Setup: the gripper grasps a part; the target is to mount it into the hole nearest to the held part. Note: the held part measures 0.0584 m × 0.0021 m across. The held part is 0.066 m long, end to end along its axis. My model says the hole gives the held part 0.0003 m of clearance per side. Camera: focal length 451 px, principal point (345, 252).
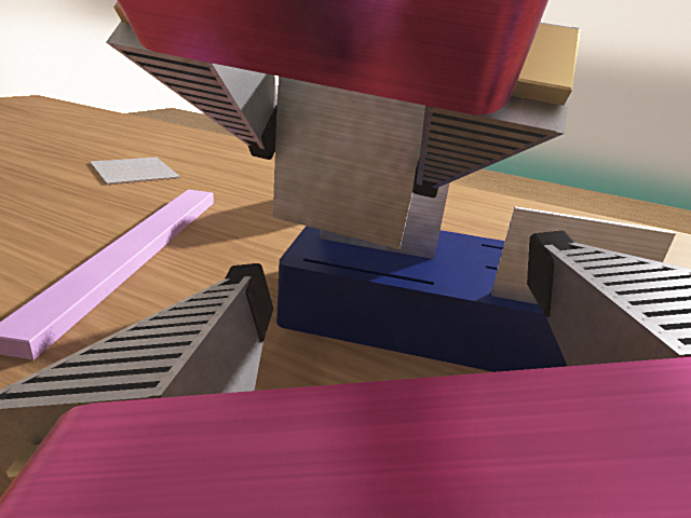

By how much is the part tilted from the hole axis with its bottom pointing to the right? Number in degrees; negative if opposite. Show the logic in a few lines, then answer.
Bottom at (335, 232)
50 mm back along its center line: (349, 119)
If it were straight, that would be at (346, 115)
The difference has a component of 4.1 px to the right
At about 2.59 px/mm, that's 4.1 / 2.59 = 1.6 mm
Its tail end leans asin(1.6 / 50) = 2° that way, so its bottom points to the left
Answer: -2
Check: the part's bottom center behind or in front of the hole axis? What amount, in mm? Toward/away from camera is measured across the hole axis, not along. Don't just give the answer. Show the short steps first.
Bottom at (335, 232), hole at (367, 271)
Gap along the axis ≈ 15.7 mm
Pushed straight in, it lands at (332, 263)
Its miss has a component of 3.1 px away from the viewer
Scale that way ≈ 1.02 px/mm
Offset = 3.1 / 1.02 = 3.0 mm
Answer: 3.0 mm behind
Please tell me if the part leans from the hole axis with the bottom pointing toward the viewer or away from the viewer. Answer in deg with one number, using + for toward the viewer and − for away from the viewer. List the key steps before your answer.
If it were straight, the part would be seen about 67° from end-on
It's seen about 59° from end-on
Its tail end leans 67 - 59 = 8° toward the viewer, so its bottom points away from the viewer
Answer: -8
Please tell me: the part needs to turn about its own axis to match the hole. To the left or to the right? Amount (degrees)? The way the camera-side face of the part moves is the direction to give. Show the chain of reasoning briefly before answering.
Across its bottom, its midline runs from (274, 216) to (399, 248)
Matched to the hole, that would run from (272, 218) to (399, 246)
So it's rolled about 4° to the left
Answer: 4 degrees right
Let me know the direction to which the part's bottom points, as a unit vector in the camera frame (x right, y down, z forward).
[-0.12, 0.83, 0.54]
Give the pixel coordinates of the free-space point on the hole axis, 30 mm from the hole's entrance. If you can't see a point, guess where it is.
(376, 208)
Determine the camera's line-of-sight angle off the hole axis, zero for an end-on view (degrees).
62
